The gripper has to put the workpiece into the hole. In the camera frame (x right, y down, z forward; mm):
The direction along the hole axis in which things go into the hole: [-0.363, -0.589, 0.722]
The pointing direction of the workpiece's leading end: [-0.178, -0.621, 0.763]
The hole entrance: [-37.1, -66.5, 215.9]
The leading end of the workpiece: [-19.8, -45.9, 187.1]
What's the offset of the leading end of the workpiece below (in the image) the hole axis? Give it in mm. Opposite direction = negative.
-2
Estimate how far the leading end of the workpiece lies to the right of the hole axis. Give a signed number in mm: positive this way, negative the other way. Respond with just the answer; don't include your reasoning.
+3
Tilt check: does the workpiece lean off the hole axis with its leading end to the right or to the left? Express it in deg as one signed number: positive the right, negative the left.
+11
